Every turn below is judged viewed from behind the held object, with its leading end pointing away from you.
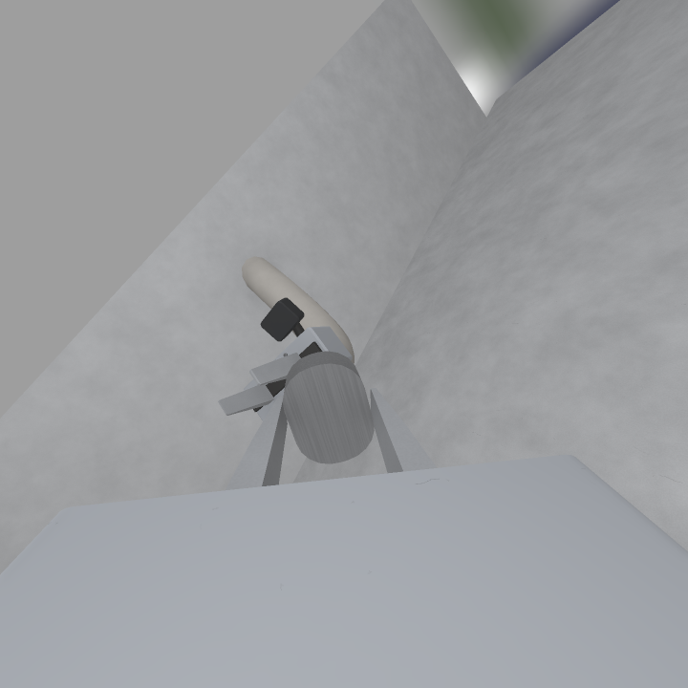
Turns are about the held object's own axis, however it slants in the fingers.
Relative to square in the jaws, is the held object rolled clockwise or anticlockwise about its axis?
anticlockwise
